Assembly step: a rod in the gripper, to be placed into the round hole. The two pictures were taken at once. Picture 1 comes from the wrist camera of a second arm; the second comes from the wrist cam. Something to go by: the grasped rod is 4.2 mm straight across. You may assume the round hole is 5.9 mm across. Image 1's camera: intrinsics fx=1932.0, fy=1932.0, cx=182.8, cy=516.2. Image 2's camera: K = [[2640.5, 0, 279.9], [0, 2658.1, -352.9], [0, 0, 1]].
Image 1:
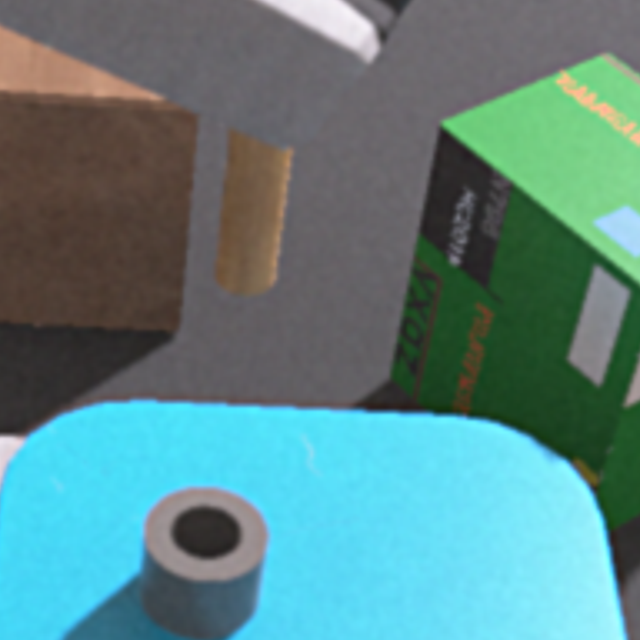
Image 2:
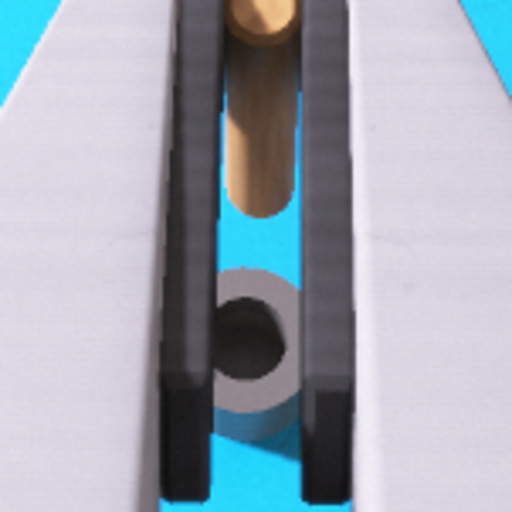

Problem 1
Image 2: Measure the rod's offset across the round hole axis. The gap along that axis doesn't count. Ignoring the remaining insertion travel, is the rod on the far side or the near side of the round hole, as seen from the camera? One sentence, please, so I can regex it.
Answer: It is on the far side.
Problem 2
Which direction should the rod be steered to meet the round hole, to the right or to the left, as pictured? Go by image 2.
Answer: It should be steered to the left.
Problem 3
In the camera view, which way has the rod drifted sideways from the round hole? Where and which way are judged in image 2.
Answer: To the right
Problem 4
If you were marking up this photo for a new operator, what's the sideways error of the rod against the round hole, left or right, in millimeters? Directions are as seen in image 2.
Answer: Right, 0.9 mm
